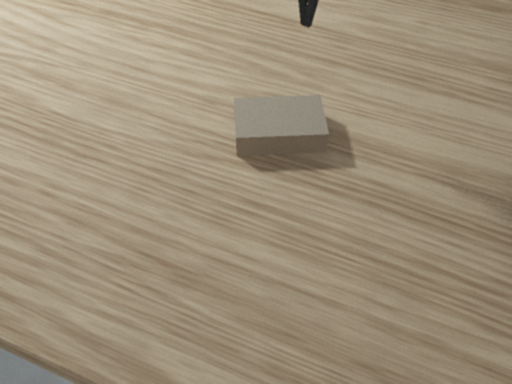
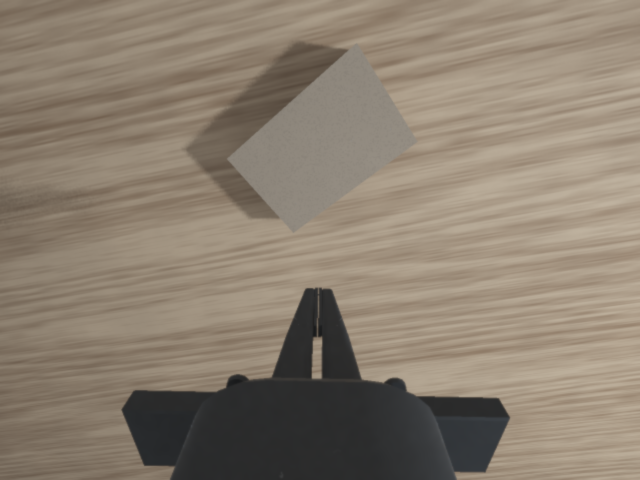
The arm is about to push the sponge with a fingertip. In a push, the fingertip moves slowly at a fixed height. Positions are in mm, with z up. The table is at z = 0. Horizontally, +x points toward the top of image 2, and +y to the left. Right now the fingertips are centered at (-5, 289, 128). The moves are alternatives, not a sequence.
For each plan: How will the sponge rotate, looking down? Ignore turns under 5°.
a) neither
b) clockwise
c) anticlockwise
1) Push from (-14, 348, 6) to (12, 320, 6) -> a
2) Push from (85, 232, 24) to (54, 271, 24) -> a
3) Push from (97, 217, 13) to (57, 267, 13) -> a
